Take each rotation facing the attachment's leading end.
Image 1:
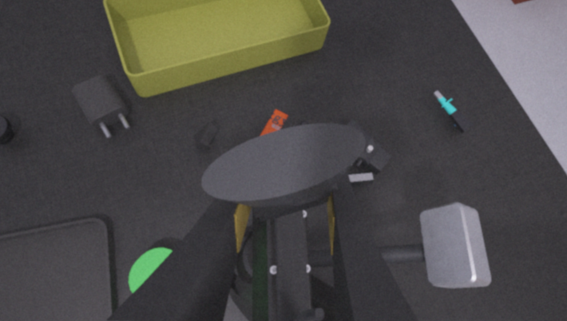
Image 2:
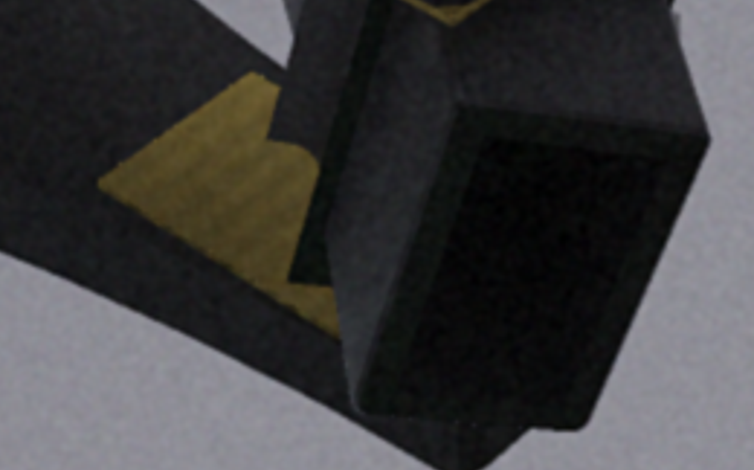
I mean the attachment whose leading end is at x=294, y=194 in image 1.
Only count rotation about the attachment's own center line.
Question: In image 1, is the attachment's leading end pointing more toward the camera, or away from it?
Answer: away

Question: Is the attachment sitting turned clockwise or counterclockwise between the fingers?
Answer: clockwise
